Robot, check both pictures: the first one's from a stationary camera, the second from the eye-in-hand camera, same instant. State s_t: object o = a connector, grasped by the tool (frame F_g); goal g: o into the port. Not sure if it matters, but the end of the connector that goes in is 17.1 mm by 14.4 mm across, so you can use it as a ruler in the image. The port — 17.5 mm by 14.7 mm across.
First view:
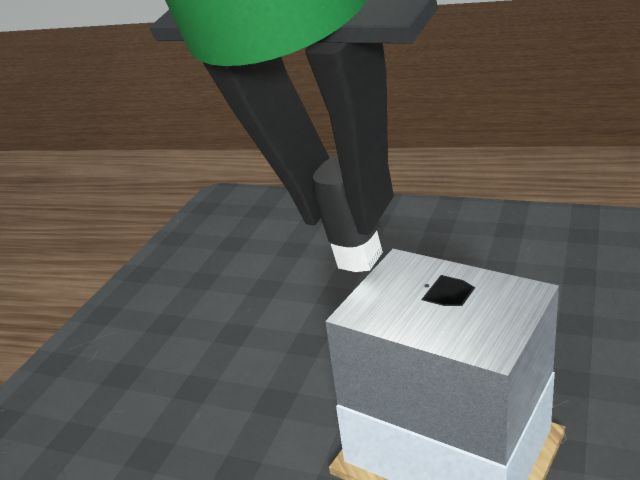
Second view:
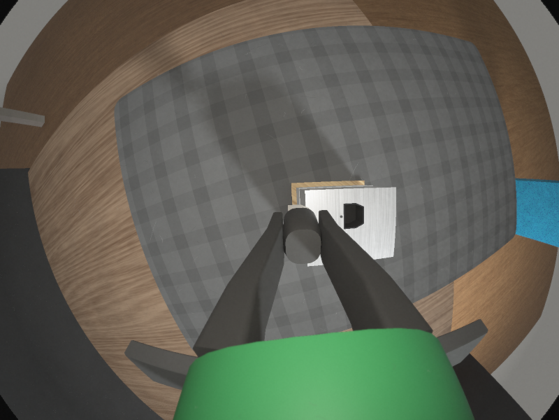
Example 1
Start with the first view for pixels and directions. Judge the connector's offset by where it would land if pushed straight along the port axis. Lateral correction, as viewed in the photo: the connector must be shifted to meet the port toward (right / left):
Right

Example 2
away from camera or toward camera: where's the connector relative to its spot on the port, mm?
away from camera, 22.9 mm

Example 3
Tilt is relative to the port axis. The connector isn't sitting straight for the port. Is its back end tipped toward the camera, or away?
Toward

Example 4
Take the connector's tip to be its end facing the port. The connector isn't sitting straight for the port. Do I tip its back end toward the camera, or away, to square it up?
Away

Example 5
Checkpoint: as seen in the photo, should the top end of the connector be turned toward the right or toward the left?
right

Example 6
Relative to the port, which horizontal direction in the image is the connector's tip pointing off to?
Right

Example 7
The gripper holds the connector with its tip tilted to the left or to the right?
The tip is tilted to the right.
